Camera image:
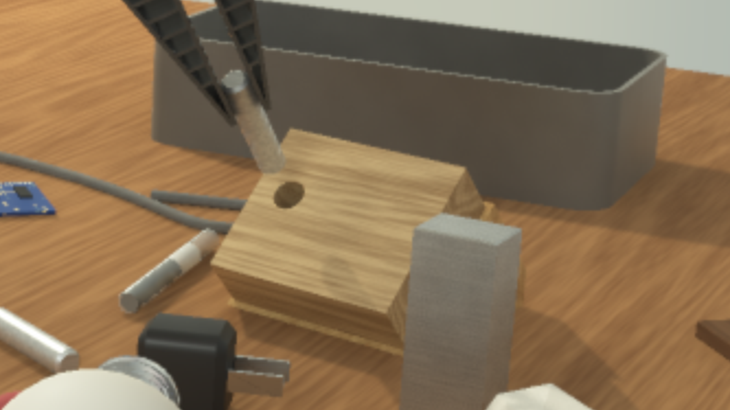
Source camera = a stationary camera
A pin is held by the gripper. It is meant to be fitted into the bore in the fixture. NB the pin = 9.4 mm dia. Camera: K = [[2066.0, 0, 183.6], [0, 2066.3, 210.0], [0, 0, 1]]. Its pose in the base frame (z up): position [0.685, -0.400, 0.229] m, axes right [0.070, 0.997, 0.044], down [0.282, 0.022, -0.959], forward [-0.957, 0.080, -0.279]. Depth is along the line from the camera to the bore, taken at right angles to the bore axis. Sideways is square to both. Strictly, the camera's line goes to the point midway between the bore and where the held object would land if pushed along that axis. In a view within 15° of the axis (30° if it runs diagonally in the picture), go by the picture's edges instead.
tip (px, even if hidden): [273, 165]
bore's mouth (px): [288, 194]
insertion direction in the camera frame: [0.39, 0.57, 0.72]
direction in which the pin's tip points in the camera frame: [0.31, 0.59, 0.75]
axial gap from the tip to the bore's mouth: 11.0 mm
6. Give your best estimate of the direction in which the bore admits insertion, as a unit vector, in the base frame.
[-0.50, 0.46, -0.73]
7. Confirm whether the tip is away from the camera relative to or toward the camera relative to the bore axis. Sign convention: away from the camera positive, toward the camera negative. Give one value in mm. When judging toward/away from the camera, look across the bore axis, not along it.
+4.8
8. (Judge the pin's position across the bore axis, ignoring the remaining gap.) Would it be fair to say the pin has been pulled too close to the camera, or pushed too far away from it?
pushed
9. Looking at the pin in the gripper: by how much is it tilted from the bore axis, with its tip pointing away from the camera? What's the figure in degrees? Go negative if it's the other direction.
+2
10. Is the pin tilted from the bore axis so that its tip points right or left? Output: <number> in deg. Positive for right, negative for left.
-4
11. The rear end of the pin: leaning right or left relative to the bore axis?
right
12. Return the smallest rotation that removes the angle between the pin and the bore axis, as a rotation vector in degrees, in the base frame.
[4, 0, -3]
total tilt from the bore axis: 5°
